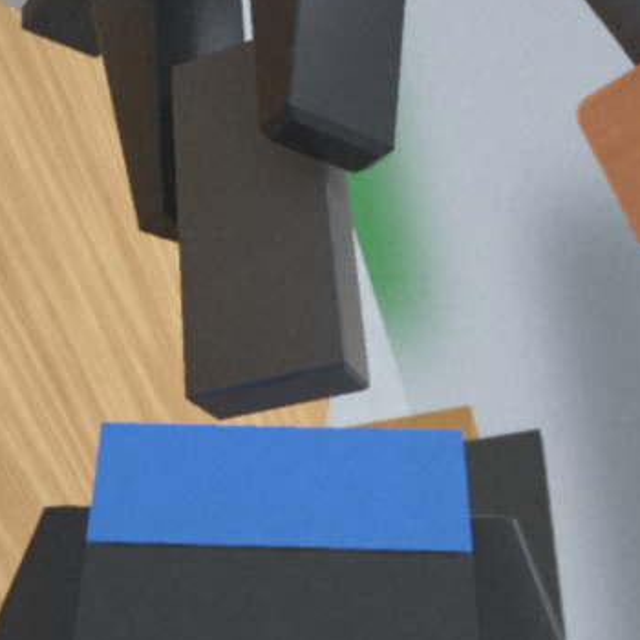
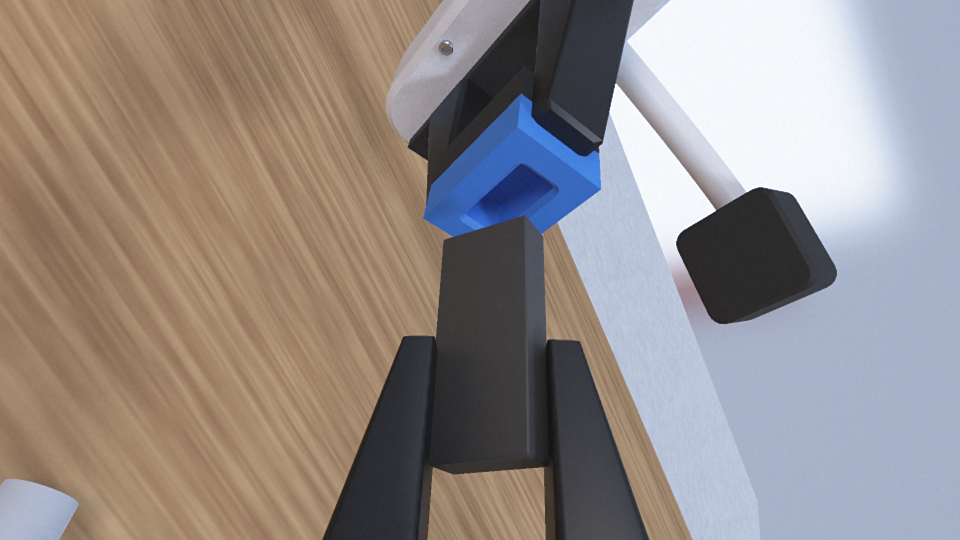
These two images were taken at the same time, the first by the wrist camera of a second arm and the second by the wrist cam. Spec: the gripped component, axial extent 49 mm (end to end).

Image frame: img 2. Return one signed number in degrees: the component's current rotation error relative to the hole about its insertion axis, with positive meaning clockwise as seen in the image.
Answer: 23.3
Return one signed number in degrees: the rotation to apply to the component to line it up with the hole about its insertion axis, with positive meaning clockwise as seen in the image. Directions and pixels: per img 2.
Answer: -23.3
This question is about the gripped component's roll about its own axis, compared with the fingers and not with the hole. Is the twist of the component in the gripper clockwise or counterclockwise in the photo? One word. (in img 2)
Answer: counterclockwise
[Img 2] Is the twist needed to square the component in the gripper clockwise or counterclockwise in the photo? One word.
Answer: clockwise
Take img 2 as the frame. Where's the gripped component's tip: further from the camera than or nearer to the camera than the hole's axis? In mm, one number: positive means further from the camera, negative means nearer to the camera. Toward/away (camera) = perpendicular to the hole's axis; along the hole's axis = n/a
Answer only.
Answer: -1
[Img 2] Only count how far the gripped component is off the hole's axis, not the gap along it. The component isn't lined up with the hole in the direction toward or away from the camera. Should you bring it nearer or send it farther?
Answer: Farther
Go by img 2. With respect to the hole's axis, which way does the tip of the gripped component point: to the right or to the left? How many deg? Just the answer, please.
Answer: left, 4.9°
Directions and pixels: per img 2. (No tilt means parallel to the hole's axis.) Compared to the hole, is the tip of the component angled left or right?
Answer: Left.
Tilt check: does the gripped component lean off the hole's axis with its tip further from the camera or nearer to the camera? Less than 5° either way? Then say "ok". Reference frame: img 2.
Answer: nearer
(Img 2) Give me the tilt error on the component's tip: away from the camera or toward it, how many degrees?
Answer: Toward the camera, 9.9°
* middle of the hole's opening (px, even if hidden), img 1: (279,480)
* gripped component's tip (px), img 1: (277,396)
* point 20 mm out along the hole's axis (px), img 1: (282,331)
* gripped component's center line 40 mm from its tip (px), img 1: (256,118)
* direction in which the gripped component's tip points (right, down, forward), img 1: [0.06, 0.93, -0.37]
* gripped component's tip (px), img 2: (492,236)
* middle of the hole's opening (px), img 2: (507,204)
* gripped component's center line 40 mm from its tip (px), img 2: (488,413)
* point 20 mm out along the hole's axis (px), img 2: (500,267)
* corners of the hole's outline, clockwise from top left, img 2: (463,217), (521,166), (554,190), (495,237)
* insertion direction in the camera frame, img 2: [0.12, -0.75, 0.66]
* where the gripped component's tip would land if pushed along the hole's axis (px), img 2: (497,199)
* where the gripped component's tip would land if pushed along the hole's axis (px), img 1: (275,490)
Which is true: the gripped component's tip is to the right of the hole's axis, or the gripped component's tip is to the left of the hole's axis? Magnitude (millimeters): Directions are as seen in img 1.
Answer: 0 mm
